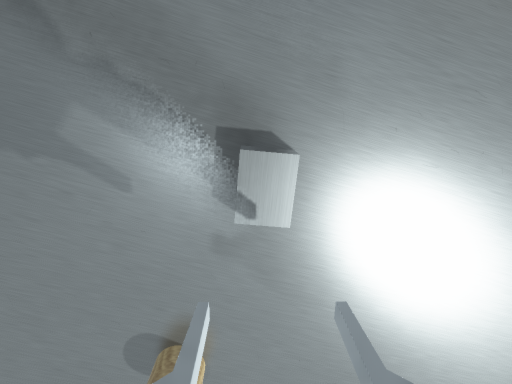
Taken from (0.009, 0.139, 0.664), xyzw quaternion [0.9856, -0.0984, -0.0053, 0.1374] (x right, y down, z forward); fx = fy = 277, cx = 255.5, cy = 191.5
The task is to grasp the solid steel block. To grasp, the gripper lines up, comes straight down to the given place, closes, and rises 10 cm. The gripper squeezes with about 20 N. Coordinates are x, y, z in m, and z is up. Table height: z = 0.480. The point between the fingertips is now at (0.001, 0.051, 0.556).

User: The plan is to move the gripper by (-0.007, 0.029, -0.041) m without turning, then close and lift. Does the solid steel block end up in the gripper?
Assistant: No

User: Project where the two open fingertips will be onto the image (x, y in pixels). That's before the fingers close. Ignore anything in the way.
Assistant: (195, 222) and (296, 222)

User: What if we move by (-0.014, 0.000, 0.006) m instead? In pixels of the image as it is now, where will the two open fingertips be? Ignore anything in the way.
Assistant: (176, 325) and (307, 324)

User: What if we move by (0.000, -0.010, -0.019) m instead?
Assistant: (219, 302) and (327, 301)

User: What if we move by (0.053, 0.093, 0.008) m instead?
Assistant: (293, 67) and (464, 69)
